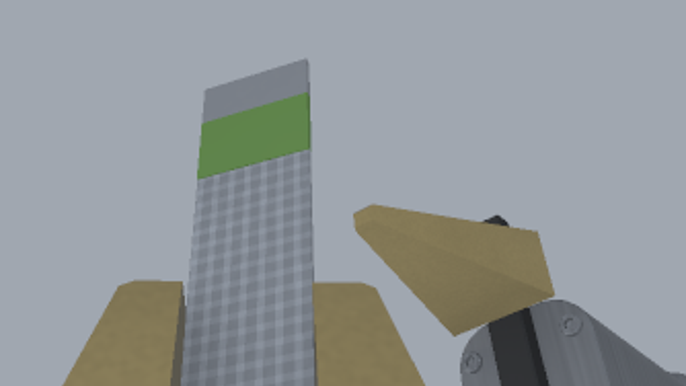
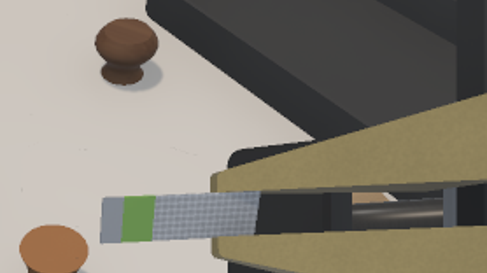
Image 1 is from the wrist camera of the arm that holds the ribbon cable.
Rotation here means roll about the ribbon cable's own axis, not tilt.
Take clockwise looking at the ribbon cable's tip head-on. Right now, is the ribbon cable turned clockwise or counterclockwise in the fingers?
clockwise
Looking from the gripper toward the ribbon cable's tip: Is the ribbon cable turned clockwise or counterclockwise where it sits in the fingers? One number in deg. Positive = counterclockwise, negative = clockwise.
+23.2
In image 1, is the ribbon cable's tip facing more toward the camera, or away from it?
away
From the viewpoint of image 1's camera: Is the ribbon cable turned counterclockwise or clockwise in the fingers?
counterclockwise
